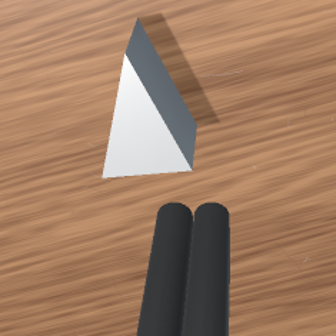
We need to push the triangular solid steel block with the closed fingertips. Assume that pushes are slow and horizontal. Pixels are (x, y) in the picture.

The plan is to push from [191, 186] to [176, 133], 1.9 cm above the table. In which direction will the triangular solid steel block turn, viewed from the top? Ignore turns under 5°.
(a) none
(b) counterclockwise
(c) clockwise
b

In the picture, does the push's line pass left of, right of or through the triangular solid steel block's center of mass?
Right of it

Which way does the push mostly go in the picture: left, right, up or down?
up
